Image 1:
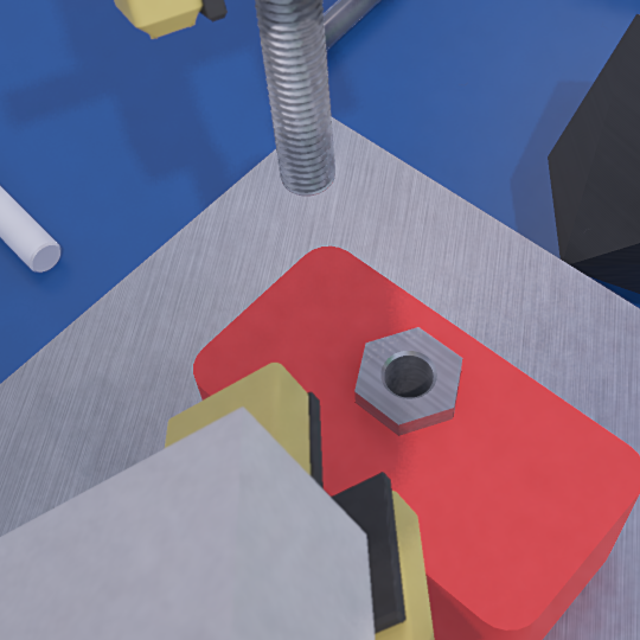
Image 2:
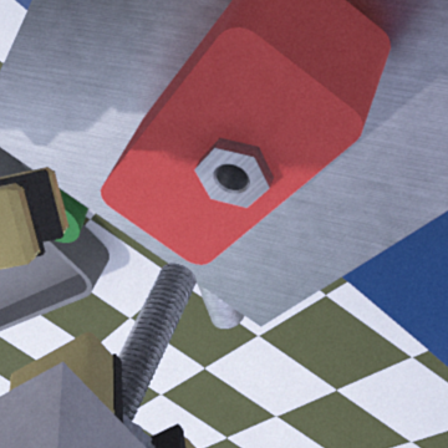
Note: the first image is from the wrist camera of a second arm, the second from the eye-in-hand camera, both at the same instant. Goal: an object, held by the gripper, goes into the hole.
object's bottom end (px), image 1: (308, 175)
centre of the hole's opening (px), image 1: (408, 374)
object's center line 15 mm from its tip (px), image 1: (296, 70)
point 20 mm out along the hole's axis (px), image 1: (410, 288)
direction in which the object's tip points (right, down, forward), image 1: [0.08, 0.52, 0.85]
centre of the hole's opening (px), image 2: (231, 178)
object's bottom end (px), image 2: (178, 275)
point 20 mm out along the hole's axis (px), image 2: (197, 251)
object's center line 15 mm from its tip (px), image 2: (143, 350)
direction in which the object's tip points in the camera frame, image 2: [0.39, -0.75, 0.53]
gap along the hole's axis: 0.0356 m
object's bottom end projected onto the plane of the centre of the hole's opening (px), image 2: (246, 134)
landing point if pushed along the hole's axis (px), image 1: (327, 349)
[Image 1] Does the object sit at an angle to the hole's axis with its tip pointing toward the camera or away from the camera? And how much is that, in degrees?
0.0 degrees
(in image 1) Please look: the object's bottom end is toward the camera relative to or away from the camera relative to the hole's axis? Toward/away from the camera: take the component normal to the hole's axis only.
away
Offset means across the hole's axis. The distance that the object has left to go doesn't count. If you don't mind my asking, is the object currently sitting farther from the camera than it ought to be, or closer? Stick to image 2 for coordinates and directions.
closer
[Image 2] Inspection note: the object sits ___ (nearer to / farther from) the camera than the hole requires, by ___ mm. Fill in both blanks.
Nearer to, 11.5 mm
